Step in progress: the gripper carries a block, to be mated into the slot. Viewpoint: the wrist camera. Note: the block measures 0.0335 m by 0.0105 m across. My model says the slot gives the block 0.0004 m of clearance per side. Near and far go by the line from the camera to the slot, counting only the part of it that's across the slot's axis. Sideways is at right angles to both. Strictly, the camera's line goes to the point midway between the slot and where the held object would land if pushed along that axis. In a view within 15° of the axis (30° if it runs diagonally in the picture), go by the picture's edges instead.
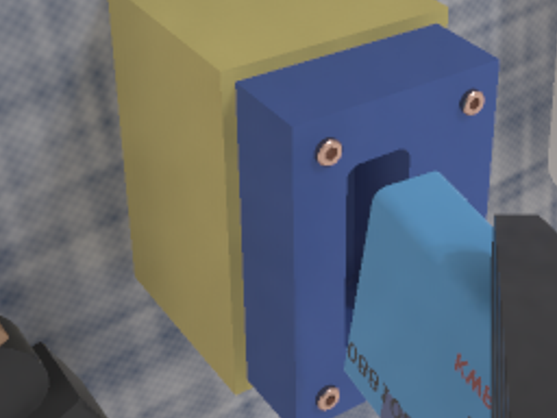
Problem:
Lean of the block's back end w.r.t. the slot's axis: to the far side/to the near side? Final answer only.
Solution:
far side
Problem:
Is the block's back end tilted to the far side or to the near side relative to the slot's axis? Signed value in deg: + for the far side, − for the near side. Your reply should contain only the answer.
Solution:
5
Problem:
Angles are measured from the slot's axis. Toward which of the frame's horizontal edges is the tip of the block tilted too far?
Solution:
Toward the top edge
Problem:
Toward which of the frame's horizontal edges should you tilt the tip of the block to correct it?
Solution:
Toward the bottom edge
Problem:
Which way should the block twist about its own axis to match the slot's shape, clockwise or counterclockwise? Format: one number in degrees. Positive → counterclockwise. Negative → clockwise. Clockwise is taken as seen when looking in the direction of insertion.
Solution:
2
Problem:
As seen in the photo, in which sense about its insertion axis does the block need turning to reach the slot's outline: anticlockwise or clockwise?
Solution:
anticlockwise
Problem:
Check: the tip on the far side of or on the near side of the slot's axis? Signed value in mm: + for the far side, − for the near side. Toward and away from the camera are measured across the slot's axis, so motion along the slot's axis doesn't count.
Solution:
-15
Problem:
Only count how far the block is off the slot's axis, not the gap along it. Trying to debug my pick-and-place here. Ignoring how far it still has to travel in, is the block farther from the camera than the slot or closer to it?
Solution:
Closer
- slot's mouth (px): [376, 252]
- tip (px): [390, 276]
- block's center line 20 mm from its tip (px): [480, 382]
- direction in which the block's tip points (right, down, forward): [-0.56, -0.53, 0.64]
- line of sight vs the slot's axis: 50°
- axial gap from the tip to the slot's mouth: 17 mm
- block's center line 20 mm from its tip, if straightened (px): [488, 361]
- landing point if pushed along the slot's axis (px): [320, 215]
